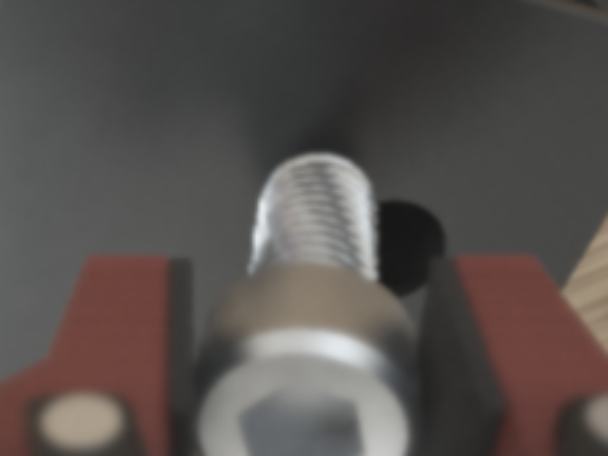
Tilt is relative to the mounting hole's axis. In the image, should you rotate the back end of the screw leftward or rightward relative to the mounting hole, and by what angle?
Rightward, 7°
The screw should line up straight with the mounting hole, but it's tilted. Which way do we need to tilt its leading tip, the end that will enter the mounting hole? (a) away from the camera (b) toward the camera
b
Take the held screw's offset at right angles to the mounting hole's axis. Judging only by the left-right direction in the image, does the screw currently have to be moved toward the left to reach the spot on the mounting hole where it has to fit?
No
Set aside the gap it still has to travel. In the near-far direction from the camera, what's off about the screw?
It's too near the camera.
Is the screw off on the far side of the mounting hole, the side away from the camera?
No
